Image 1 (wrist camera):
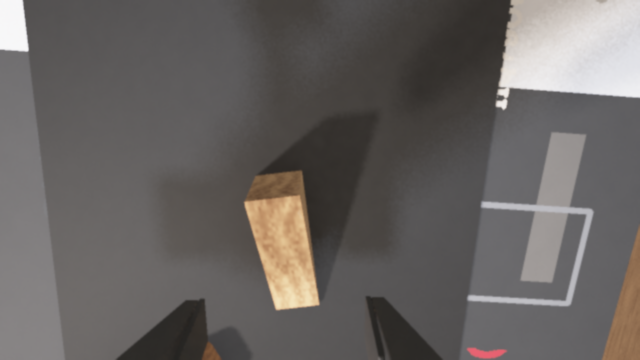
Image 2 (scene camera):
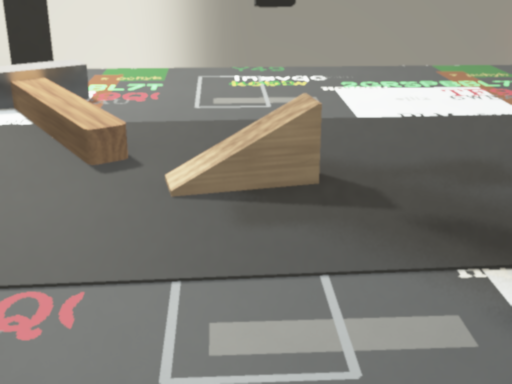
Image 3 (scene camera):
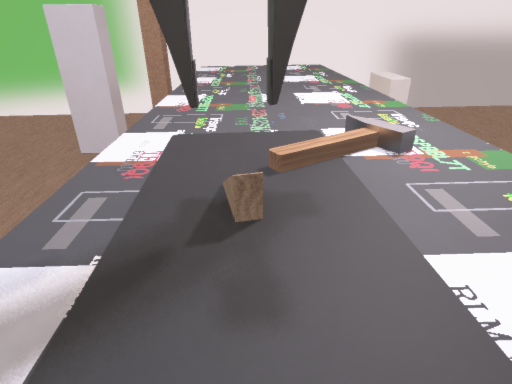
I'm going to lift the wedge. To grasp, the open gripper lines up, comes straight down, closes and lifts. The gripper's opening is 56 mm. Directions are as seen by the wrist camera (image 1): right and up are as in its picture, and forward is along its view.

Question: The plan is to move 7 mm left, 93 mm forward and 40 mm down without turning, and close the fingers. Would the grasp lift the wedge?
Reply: No
